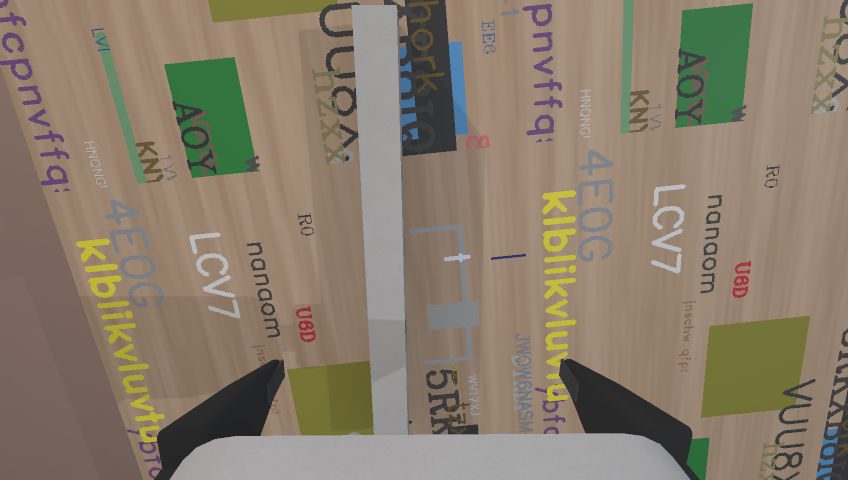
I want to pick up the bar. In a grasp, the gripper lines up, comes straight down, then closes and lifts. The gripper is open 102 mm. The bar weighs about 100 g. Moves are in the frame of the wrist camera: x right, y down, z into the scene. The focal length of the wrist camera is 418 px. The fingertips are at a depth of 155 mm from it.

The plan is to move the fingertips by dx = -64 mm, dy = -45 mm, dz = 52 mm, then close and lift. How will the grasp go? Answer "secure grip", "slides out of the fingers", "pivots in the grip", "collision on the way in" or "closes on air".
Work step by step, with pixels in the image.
Open fingertips: (189, 244) and (397, 245)
Their height above the table: 11 mm
Way in: a finger hits the bar at (396, 264).
Answer: collision on the way in

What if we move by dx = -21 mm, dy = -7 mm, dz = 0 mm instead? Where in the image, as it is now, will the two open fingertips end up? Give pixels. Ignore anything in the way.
(226, 350) and (502, 349)

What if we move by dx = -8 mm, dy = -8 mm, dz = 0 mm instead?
(264, 346) and (539, 346)

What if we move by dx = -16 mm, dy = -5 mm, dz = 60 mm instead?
(292, 322) and (491, 323)

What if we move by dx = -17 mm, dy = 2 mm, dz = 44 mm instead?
(280, 343) and (494, 343)
